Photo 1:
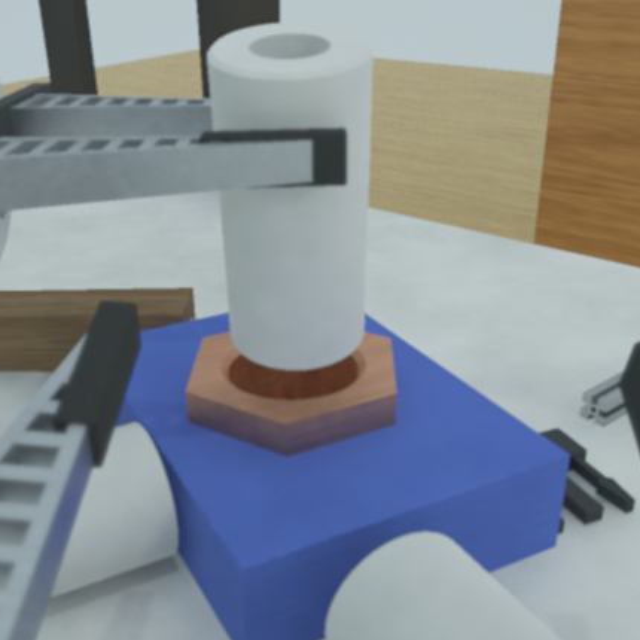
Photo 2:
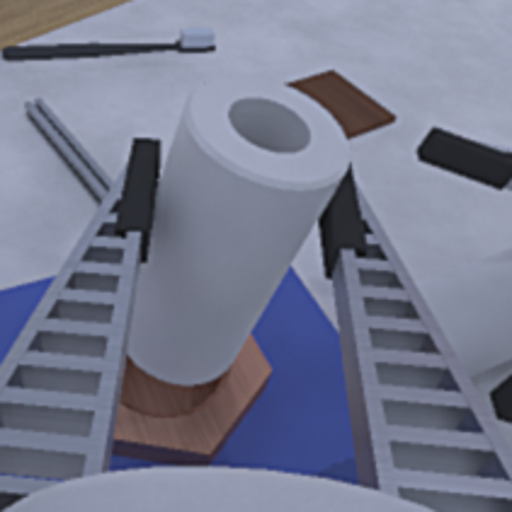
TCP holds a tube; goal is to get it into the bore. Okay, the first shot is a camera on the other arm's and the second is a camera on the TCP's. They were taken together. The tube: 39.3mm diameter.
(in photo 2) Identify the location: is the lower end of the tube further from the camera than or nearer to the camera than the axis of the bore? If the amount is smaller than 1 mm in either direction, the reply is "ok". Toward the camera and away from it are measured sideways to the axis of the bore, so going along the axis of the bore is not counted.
Further
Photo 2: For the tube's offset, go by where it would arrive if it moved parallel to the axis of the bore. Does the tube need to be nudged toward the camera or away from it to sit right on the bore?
Toward it
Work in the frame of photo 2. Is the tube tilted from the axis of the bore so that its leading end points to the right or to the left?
Left
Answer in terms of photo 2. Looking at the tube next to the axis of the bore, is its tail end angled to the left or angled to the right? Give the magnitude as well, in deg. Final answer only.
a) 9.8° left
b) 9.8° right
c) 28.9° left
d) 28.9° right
b
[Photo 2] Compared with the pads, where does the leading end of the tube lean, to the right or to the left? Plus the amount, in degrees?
Left, 12.3°
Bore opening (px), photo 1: [293, 363]
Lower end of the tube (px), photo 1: [297, 328]
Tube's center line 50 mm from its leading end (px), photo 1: [293, 171]
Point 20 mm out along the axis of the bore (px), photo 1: [291, 303]
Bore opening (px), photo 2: [163, 352]
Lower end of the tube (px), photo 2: [178, 326]
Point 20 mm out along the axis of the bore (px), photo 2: [167, 316]
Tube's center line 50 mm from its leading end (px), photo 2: [226, 219]
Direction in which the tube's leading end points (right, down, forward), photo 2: [-0.23, 0.71, 0.66]
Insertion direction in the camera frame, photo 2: [-0.06, 0.75, 0.66]
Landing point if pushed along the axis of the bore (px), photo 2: [174, 350]
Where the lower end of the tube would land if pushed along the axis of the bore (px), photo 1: [297, 369]
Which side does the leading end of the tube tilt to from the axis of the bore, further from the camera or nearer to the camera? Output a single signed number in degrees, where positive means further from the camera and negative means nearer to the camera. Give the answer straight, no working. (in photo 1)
9.8
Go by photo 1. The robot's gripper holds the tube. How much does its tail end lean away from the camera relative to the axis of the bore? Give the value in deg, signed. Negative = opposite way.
-9.8
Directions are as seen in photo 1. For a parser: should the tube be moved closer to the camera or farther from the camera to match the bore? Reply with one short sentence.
It should be moved farther from the camera.
